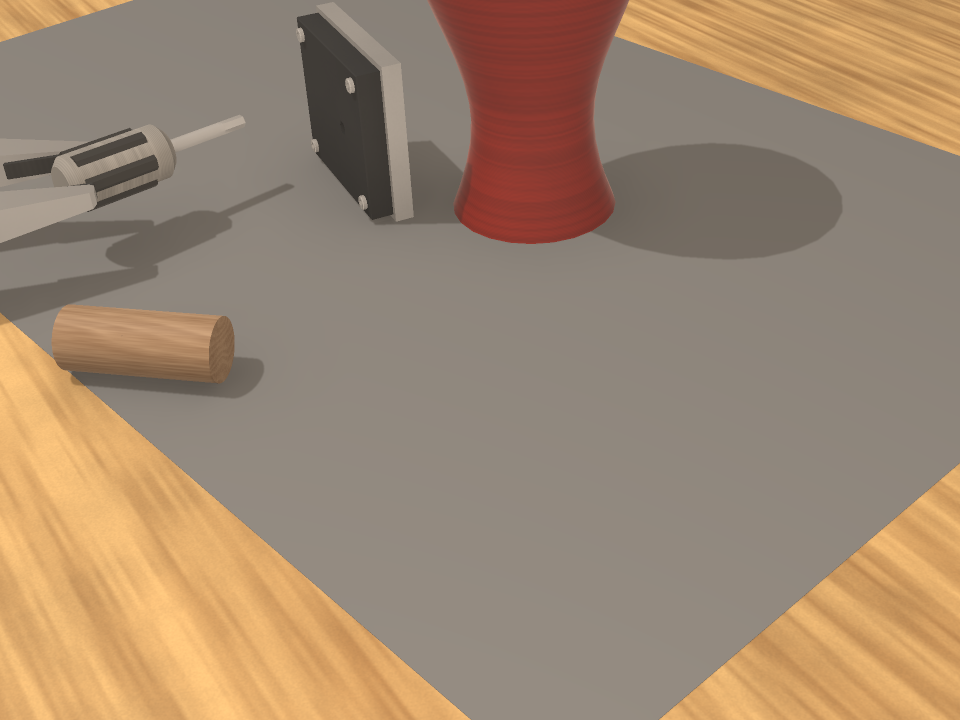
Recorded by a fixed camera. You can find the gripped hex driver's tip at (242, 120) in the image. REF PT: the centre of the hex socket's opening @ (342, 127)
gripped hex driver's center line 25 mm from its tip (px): (189, 140)
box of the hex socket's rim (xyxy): [340, 120, 345, 134]
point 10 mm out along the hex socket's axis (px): (318, 133)
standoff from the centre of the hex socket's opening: 31.5 mm
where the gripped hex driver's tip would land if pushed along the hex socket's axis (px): (316, 103)
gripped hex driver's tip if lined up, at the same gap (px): (265, 146)
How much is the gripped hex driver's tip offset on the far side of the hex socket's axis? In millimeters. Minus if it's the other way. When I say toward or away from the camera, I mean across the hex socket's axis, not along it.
29.2
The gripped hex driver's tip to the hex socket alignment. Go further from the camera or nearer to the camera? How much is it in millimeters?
29.2 mm nearer
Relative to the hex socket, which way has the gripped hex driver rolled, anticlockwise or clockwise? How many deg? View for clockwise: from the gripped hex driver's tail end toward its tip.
Hard to tell from this view: somewhere between 20° clockwise and 15° anticlockwise. A closer look or another angle would help.
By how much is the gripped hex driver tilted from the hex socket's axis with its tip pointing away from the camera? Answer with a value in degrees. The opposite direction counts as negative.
16
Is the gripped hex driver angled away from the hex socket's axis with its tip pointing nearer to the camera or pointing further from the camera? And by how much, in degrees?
16° further
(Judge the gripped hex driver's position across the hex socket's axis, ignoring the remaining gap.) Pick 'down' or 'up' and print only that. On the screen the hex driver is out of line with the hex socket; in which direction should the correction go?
down
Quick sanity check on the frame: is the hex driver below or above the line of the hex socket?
Above
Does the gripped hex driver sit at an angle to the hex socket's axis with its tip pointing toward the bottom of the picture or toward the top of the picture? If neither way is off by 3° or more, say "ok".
up
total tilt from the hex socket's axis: 17°
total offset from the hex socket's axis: 31.5 mm
